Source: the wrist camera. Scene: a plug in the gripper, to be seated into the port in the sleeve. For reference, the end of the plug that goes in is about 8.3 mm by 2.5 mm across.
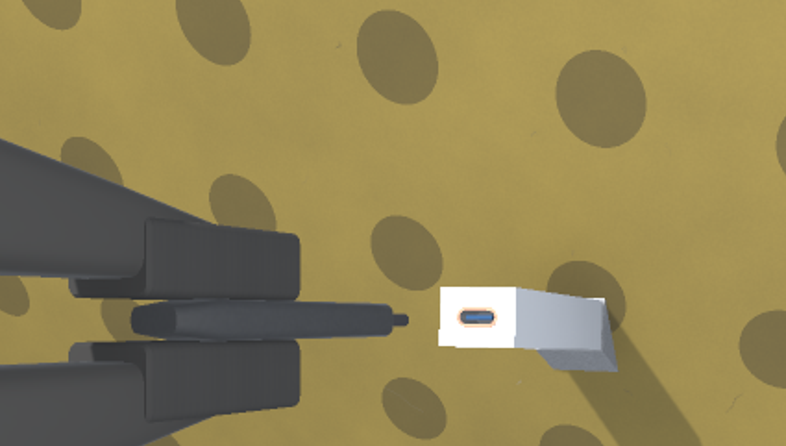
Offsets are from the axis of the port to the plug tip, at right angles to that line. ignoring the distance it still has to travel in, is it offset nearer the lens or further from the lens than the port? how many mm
nearer the lens, 1.2 mm
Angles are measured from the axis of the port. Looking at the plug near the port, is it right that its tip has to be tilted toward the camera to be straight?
No
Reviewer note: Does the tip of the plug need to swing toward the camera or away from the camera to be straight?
The tip needs to swing 4.0° away from the camera.
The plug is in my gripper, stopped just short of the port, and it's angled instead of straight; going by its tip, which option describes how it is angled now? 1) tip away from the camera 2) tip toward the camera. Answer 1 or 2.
2
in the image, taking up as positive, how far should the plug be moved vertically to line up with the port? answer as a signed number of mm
+1.8 mm
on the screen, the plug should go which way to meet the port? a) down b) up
b
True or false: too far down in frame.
True
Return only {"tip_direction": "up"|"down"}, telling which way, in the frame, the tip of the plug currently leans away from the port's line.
{"tip_direction": "up"}
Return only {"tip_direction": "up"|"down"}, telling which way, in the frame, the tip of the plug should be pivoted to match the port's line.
{"tip_direction": "down"}
